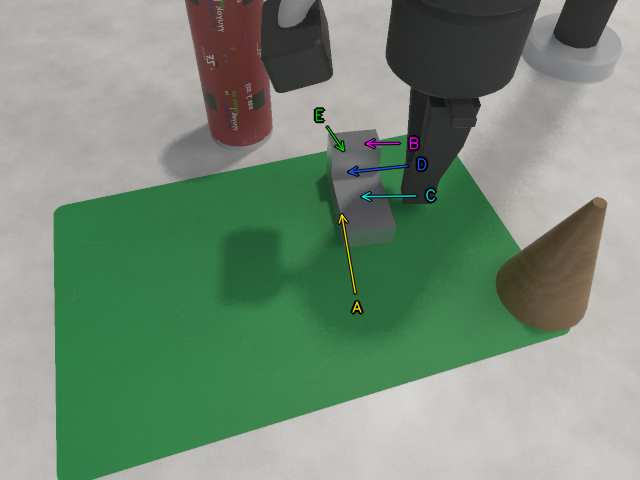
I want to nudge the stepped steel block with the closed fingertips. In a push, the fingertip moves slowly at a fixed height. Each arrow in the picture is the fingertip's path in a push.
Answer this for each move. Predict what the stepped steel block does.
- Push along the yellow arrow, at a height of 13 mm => It slides, and turns clockwise by about 10° (seen from above).
